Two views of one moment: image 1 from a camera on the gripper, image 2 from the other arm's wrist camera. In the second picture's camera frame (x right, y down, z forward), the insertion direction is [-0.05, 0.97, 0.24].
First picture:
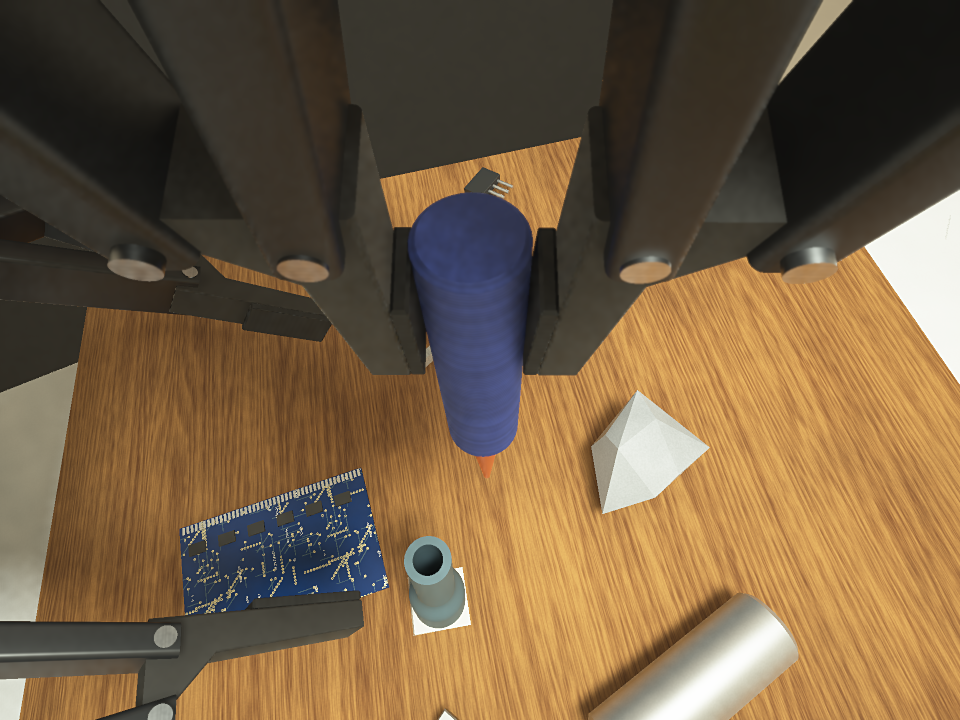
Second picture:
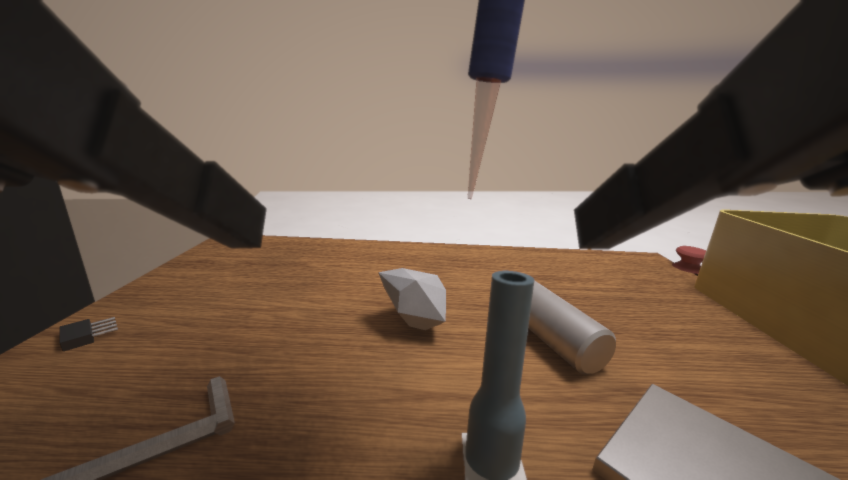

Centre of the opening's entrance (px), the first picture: (427, 560)
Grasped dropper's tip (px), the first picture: (486, 475)
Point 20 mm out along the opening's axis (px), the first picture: (423, 545)
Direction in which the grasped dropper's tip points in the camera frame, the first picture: [0.03, 0.43, 0.90]
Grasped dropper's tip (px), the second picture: (469, 198)
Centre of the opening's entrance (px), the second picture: (512, 277)
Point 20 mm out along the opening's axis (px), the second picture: (519, 223)
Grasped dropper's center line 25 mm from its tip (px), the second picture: (479, 135)
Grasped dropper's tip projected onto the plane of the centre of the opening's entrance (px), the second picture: (464, 258)
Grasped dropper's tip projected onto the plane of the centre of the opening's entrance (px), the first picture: (485, 501)
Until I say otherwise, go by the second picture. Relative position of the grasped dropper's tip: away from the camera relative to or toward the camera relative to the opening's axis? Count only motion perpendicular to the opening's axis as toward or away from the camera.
Away
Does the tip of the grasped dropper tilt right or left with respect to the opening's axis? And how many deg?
5° left
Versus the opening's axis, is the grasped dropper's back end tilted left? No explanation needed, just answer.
No
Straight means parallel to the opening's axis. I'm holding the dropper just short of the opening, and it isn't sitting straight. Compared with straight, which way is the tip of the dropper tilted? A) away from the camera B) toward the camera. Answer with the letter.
A
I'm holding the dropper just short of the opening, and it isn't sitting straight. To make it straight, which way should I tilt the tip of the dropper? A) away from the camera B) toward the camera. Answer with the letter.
B
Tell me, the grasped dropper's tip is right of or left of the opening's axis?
Left
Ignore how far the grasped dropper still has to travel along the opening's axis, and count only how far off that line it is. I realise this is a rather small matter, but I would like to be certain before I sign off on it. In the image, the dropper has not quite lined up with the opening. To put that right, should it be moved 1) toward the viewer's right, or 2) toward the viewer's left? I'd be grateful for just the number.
1
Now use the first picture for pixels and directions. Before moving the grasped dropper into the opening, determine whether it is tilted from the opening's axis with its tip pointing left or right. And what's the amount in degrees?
2° right
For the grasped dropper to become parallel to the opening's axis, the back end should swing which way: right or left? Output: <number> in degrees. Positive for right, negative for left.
2
